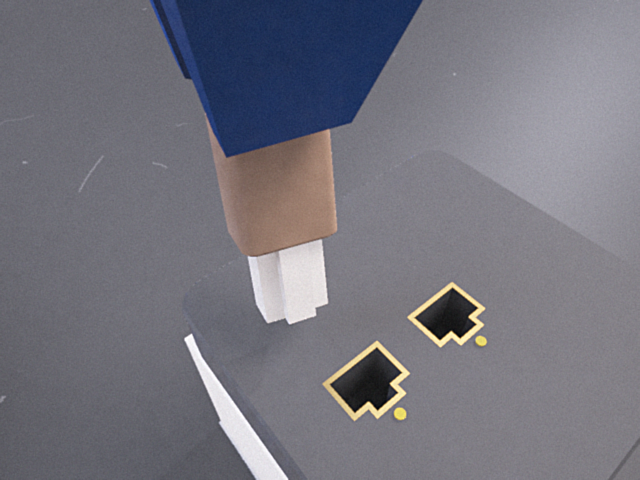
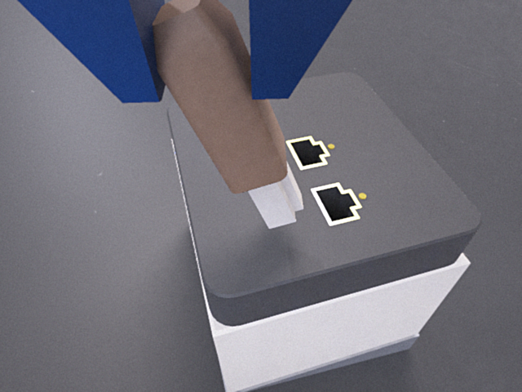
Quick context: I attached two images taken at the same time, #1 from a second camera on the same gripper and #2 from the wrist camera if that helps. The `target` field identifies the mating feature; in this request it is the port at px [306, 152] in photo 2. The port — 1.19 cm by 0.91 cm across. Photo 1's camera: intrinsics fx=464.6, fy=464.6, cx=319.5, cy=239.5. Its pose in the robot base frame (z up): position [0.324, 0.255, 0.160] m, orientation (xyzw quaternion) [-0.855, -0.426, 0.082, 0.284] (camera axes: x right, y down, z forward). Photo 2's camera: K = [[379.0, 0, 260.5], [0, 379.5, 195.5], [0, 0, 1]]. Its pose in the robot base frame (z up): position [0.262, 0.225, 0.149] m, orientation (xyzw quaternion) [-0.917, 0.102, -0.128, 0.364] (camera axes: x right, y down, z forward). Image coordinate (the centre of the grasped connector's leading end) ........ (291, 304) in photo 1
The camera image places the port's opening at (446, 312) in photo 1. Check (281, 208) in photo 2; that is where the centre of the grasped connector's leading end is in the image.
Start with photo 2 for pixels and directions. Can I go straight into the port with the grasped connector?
No. Tilt the grasped connector's rear end 21° right, pivoting on its tip. Twist it 14° counterclockwise, as seen from its rear end. Move the grasped connector 5.6 mm right and 30.2 mm away from the camera. Then guide it straight in.
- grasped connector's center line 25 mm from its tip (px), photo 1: (274, 176)
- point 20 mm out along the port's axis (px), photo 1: (469, 248)
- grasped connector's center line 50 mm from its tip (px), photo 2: (180, 7)
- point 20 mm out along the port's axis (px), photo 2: (311, 97)
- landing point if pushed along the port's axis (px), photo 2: (280, 227)
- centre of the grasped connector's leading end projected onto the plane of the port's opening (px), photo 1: (294, 327)
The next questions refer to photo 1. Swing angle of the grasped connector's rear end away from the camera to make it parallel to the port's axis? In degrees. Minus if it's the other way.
-20
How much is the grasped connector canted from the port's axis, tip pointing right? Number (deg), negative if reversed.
+8
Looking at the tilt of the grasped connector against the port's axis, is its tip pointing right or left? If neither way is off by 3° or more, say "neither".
right
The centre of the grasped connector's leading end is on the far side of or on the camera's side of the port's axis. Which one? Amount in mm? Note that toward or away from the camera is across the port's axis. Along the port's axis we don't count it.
camera's side, 8.7 mm
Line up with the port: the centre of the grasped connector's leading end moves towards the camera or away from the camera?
away
